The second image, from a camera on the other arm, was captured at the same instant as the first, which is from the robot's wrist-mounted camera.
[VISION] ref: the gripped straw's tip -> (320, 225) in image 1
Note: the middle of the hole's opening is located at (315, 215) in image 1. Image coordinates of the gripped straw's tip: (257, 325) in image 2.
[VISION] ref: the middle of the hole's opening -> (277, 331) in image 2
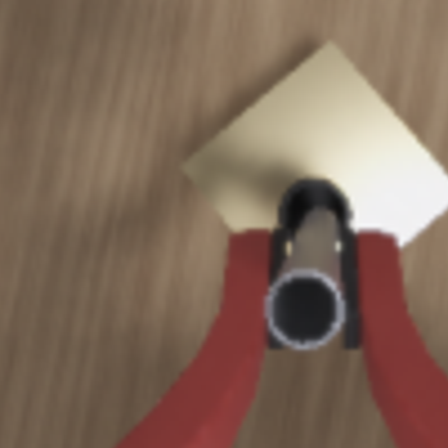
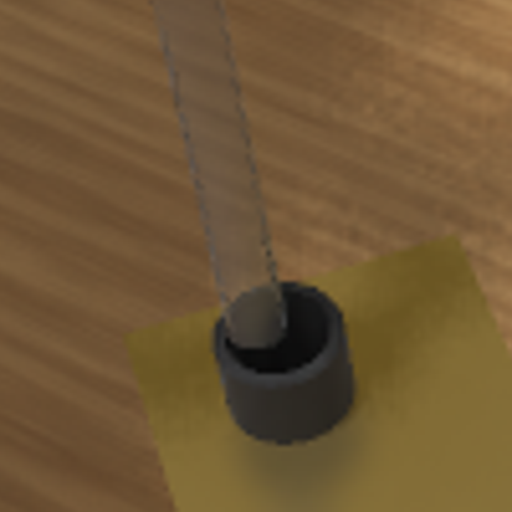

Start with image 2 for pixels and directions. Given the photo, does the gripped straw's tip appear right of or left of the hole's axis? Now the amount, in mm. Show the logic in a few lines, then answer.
Leading end at (257, 325), hole at (277, 331)
Gap along the axis ≈ 1.5 mm
Pushed straight in, it lands at (259, 334)
Its miss has a component of 19.0 px left
Scale that way ≈ 9.29 px/mm
Offset = 19.0 / 9.29 = 2.0 mm
Final answer: 2.0 mm left
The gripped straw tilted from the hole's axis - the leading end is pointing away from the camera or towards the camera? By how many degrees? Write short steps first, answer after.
If it were straight, the gripped straw would be seen about 39° from end-on
It's seen about 40° from end-on
Its rear end leans 40 - 39 = 1° away from the camera, so its leading end points towards the camera
Final answer: 1° towards
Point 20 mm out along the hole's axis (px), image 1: (315, 220)
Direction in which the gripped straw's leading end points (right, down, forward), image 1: [0.02, 0.10, 1.00]
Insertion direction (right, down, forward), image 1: [0.00, 0.10, 1.00]
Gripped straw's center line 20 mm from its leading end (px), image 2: (230, 201)
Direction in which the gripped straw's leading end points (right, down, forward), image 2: [0.07, 0.64, 0.76]
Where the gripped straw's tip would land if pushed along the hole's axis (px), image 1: (320, 225)
